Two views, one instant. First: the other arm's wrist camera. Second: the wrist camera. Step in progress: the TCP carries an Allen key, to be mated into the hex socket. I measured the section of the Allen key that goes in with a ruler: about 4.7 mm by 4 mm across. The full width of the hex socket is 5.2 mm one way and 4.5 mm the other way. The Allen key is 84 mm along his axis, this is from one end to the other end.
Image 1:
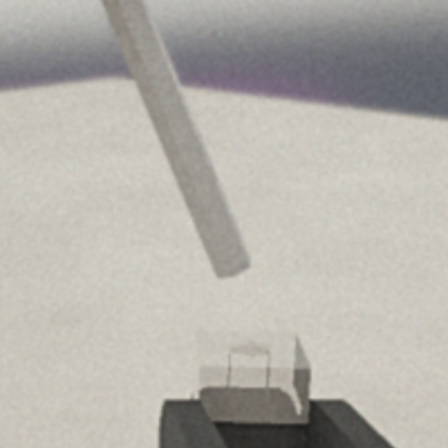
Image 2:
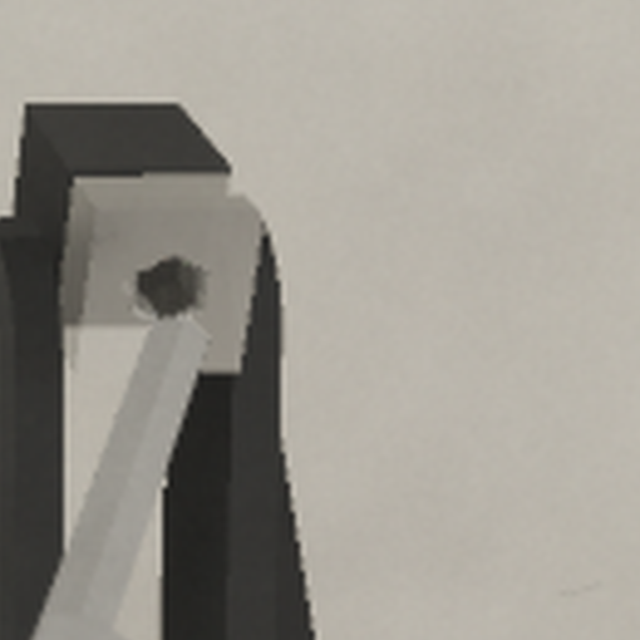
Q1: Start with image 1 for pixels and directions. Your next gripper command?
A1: Tilt the Allen key's rear end 23 degrees to the right and 6 degrees away from the viewer, pivoting on its tip. Twist it 10 degrees anticlockwise, as seen from its rear end. Shift the Allen key 2.2 mm to the right. Then push it straight in.
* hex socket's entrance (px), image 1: (249, 348)
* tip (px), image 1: (234, 270)
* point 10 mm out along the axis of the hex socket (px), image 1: (254, 265)
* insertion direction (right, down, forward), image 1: [0.01, 0.95, 0.30]
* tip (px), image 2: (175, 341)
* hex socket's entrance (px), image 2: (169, 292)
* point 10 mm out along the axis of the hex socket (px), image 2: (209, 350)
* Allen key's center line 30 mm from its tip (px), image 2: (99, 557)
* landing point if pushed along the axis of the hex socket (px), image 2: (140, 289)
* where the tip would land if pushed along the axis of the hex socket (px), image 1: (231, 347)
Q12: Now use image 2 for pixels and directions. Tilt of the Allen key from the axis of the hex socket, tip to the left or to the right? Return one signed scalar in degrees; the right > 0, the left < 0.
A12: +24
